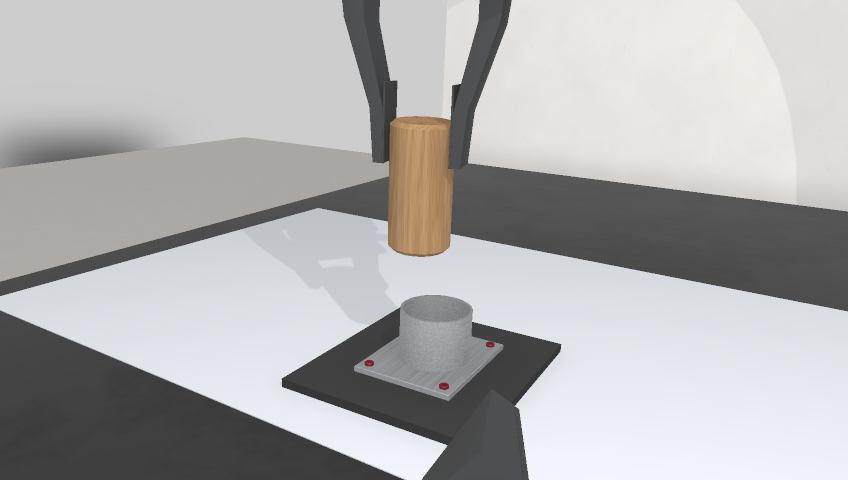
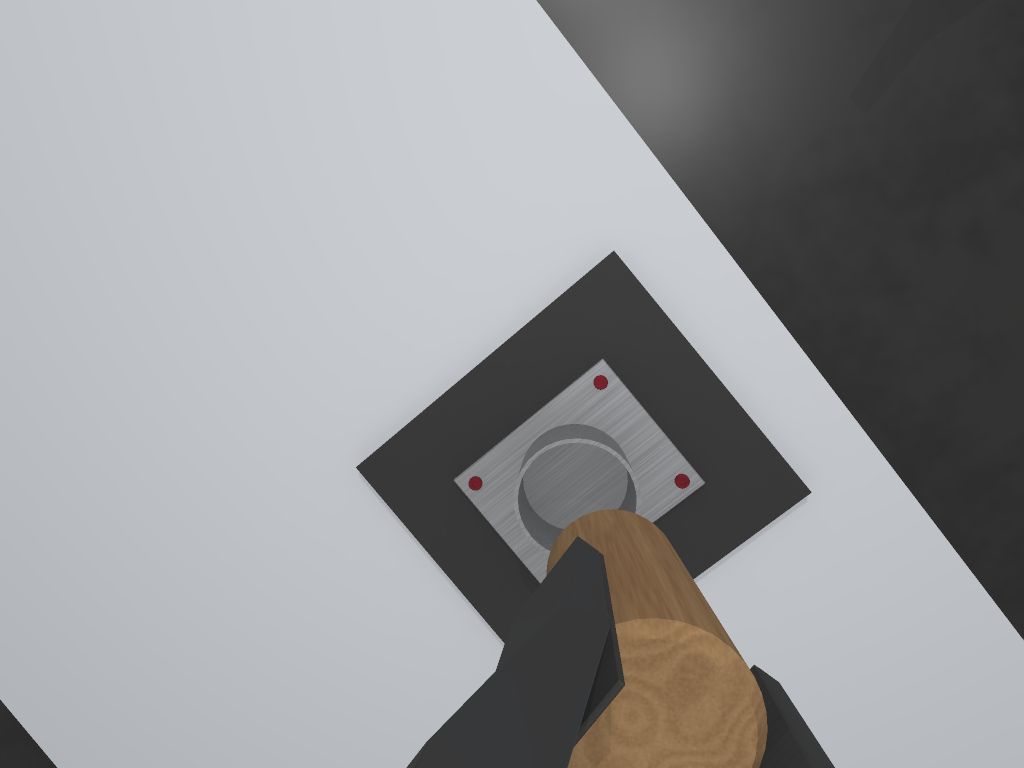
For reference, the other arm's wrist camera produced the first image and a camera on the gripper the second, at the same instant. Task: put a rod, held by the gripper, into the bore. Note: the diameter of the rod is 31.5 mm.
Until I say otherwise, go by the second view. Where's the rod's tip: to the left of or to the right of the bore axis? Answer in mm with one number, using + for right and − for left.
+6.4
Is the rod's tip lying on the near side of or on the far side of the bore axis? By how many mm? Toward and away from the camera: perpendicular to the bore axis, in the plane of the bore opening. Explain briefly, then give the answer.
The second view: leading end at (611, 570), bore at (576, 500)
The first view: leading end at (418, 247), bore at (436, 308)
Let g be the gap along the axis, d the offset away from the second view's camera, and s the offset to the right in the second view
s ≈ 6.4 mm
In the second view it looks 17.2 mm out along the axis: 0.28 g + 0.96 d - 0.06 s = 17.2
In the first view it looks 30.1 mm out along the axis: 0.93 g + 0.32 d - 0.2 s = 30.1
Solving: g = 30.5 mm, d = 9.4 mm
So: 9.4 mm to the far side
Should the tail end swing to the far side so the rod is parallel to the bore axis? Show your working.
Leading end at (611, 570)
50 mm back along its center line: (642, 681)
If it were straight, that would be at (635, 693)
The difference has a component of 11.4 px to the near side
At about 5.86 px/mm, that's 11.4 / 5.86 = 1.9 mm
Its tail end leans asin(1.9 / 50) = 2° that way, so its leading end points to the far side
So: yes
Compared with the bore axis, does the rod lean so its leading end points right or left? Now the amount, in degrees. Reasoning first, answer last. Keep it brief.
Leading end at (611, 570)
50 mm back along its center line: (642, 681)
If it were straight, that would be at (635, 693)
The difference has a component of 7.9 px right
At about 6.24 px/mm, that's 7.9 / 6.24 = 1.3 mm
Its tail end leans asin(1.3 / 50) = 1° that way, so its leading end points left
So: 1 degree left
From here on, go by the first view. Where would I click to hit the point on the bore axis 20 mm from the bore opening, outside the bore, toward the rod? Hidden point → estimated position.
(438, 271)
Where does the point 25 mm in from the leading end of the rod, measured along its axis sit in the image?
(420, 199)
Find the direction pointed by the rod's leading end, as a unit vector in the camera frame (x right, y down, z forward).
[-0.04, 0.95, 0.32]
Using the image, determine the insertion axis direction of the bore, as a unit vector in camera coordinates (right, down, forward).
[-0.04, 0.96, 0.28]
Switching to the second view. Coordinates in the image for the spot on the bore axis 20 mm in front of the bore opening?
(578, 522)
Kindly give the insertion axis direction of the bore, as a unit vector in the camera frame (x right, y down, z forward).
[0.08, -0.11, 0.99]
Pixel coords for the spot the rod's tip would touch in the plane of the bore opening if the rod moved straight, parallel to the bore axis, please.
(603, 529)
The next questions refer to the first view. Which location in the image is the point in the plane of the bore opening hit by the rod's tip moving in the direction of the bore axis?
(416, 303)
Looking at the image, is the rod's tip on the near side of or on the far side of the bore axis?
far side
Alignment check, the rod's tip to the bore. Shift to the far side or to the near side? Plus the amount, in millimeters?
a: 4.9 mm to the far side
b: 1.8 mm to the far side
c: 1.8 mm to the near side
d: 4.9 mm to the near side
d
